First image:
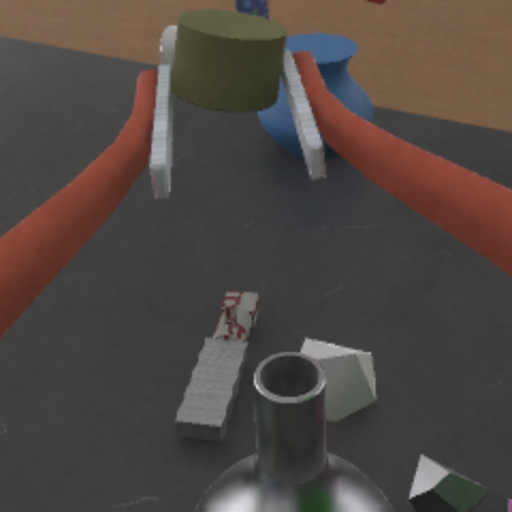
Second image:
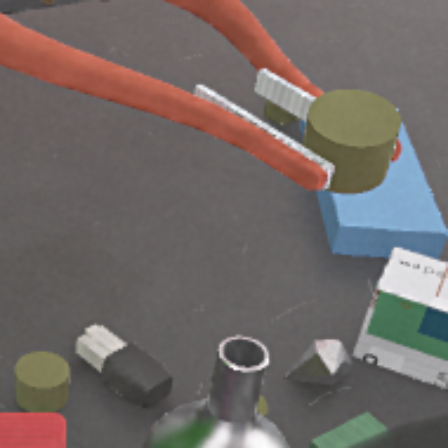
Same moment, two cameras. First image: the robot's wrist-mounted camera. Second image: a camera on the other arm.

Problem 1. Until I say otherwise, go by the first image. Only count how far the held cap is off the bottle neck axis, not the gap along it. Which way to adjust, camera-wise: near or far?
Near.

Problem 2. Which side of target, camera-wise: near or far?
Far.
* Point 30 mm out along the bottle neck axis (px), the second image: (267, 250)

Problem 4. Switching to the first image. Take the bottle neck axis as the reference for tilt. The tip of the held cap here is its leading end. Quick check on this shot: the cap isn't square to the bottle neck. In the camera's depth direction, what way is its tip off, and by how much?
Toward the camera, 5°

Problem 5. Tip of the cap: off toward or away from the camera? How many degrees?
Toward, 5°
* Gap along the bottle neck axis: 51.8 mm

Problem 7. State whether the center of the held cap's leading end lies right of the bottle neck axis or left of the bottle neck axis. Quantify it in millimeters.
Left, 9.5 mm
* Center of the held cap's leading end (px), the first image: (223, 93)
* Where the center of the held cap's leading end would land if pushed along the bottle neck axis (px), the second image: (290, 354)
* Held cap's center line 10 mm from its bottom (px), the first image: (231, 36)

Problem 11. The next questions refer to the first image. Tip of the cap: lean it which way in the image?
Right

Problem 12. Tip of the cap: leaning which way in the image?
Left
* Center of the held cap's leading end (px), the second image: (343, 165)
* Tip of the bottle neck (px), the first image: (289, 375)
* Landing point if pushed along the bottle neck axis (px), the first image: (236, 352)
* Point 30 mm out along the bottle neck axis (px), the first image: (285, 227)
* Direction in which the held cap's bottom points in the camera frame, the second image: [0.00, 0.59, 0.81]
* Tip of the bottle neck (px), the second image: (243, 352)
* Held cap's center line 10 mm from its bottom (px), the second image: (352, 125)

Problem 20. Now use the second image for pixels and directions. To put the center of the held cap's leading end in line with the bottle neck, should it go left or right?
Left
